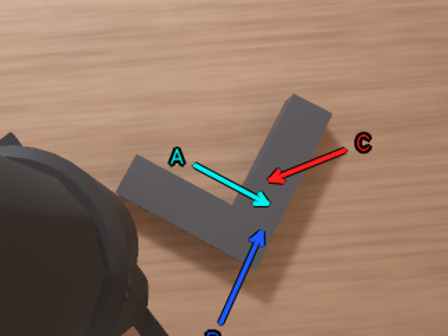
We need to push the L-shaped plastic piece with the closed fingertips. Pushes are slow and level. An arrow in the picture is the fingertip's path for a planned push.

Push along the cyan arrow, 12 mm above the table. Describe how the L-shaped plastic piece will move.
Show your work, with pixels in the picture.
The push goes from (195, 165) to (267, 203).
In the picture, it goes mostly right.
The center of mass is at (233, 188).
The push's line passes through the center of mass.
Pushing right, through the center of mass, slides it with almost no turn.
Answer: It slides along with almost no turn.
